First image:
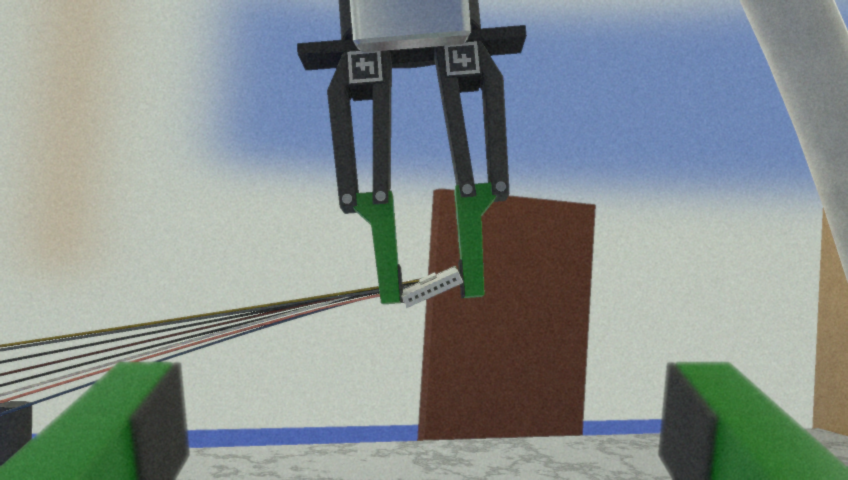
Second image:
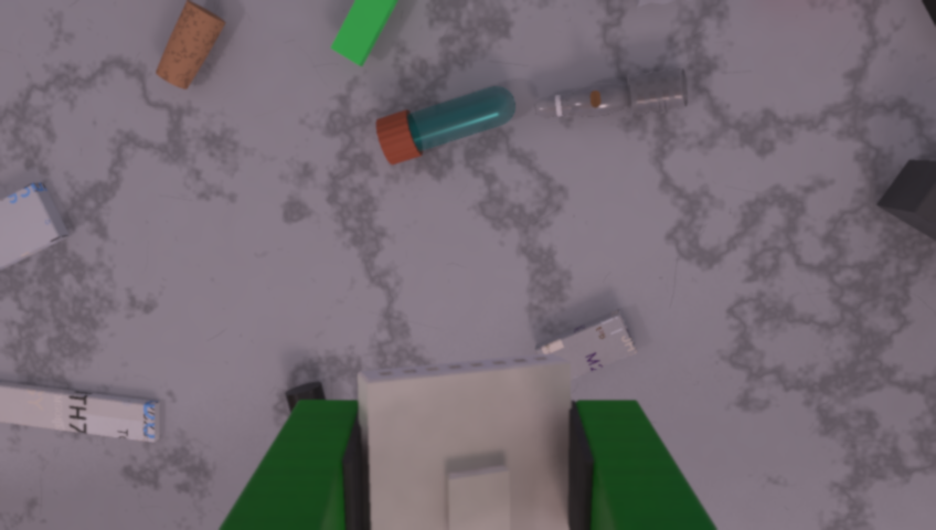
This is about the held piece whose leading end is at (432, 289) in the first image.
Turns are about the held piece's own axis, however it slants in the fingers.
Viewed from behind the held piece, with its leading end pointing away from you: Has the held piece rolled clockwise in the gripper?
Yes
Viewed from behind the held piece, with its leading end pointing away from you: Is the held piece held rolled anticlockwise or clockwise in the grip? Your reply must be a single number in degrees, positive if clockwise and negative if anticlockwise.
+20
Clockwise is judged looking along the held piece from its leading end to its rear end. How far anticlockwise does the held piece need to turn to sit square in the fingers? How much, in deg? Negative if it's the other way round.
-20
